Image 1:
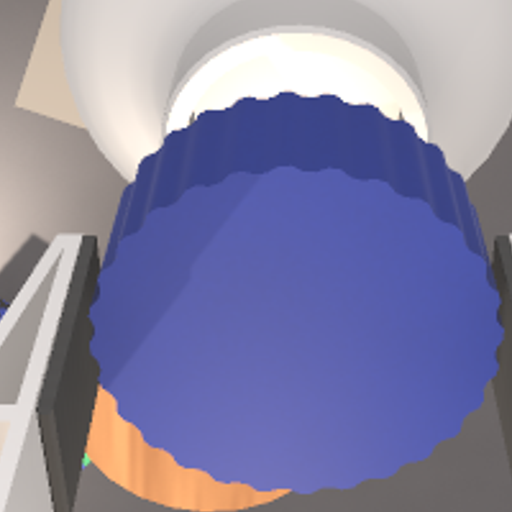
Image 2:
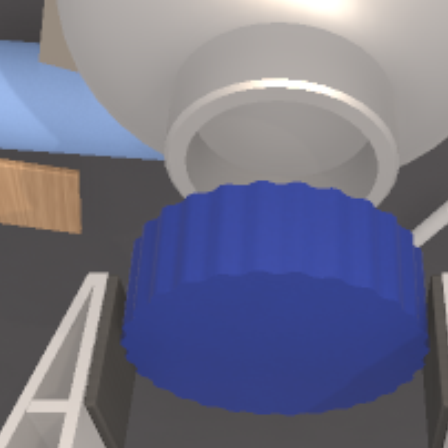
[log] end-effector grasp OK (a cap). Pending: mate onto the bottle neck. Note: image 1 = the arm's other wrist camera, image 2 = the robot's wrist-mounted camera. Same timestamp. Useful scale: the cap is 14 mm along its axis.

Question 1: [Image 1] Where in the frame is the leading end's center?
[296, 251]
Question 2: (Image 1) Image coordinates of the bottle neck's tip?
[296, 150]
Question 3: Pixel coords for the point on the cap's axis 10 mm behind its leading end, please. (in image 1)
[295, 312]
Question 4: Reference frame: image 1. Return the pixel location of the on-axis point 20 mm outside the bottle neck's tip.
[296, 246]
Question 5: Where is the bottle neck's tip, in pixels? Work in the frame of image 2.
[282, 170]
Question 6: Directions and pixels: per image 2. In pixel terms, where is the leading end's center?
[279, 274]
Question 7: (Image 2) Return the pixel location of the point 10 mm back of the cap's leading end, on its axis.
[277, 330]
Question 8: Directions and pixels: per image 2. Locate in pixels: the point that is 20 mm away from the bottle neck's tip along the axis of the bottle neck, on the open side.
[278, 271]
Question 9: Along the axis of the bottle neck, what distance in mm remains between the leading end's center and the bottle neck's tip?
20.6 mm
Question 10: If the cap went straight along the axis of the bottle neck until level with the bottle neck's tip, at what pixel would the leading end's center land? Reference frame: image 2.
[282, 170]
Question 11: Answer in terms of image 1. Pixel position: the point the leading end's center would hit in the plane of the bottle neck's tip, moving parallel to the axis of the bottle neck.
[296, 152]
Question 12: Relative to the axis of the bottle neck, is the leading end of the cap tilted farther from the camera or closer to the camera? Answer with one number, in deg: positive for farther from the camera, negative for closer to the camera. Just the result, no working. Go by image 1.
0
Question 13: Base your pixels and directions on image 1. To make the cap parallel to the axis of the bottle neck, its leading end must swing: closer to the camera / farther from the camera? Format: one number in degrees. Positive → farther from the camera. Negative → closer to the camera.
0
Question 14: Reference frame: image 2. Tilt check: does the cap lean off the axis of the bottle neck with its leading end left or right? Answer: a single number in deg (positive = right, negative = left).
0
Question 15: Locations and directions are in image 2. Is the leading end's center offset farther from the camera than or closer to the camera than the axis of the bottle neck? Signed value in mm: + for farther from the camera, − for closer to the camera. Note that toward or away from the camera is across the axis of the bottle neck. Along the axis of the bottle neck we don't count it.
-0.2
